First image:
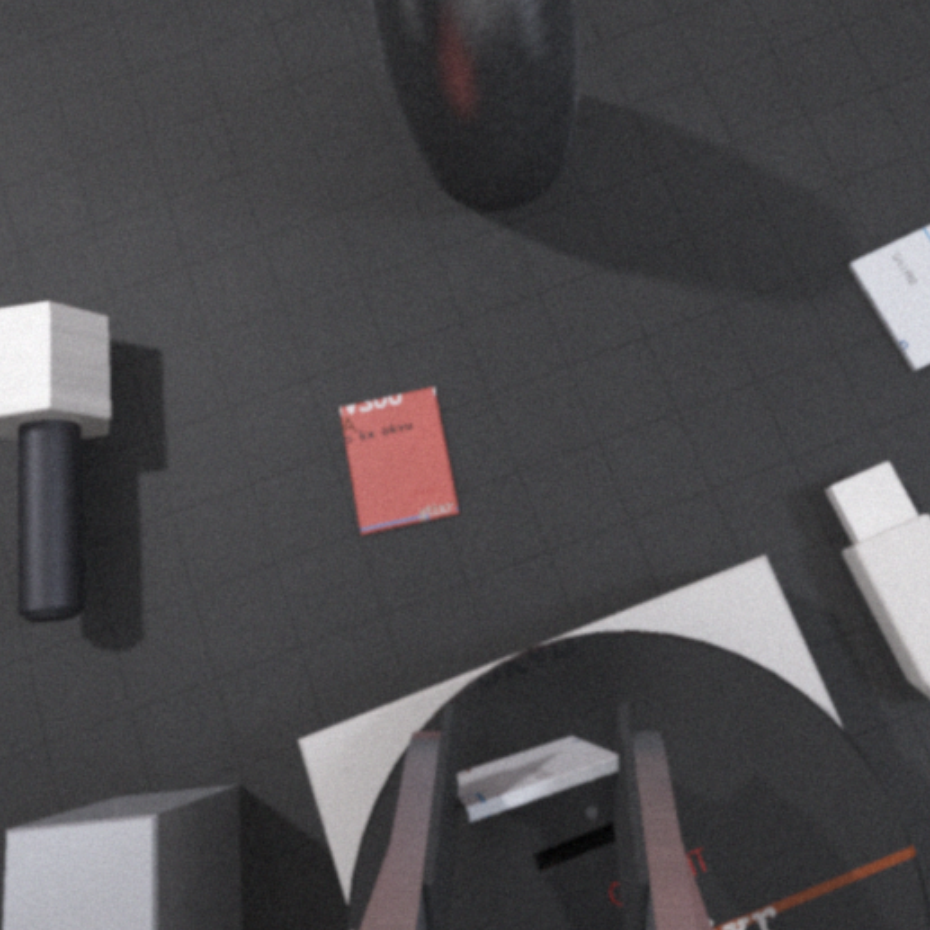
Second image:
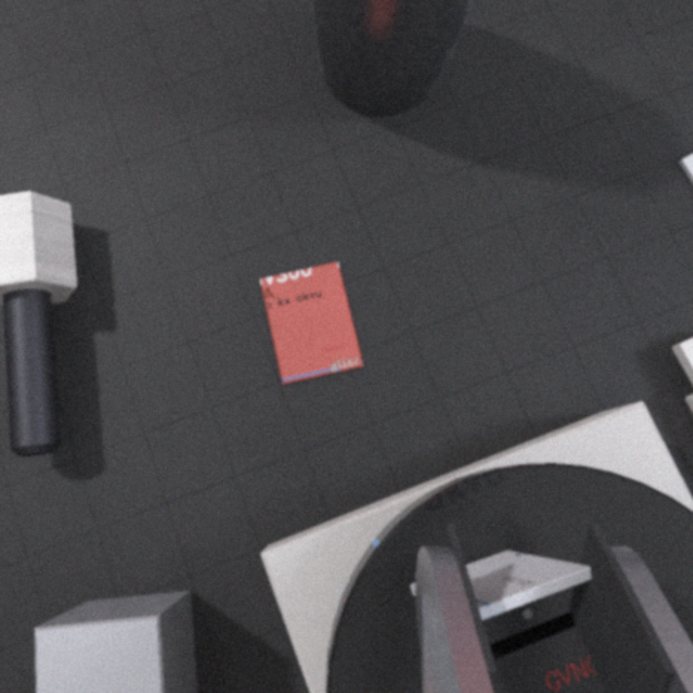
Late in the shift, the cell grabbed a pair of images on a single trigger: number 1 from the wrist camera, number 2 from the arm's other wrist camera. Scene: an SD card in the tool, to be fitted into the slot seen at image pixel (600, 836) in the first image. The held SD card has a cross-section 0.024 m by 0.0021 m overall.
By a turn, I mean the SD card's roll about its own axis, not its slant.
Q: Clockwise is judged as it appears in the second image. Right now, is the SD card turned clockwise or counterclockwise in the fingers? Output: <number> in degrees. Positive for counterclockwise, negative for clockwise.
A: 16
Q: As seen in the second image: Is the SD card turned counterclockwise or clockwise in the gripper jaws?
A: counterclockwise
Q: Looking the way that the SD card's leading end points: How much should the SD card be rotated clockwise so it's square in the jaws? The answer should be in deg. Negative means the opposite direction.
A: 16
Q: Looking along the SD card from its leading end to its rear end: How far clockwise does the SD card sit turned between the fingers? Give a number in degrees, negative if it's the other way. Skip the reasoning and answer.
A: 16
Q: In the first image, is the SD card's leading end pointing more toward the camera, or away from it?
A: away
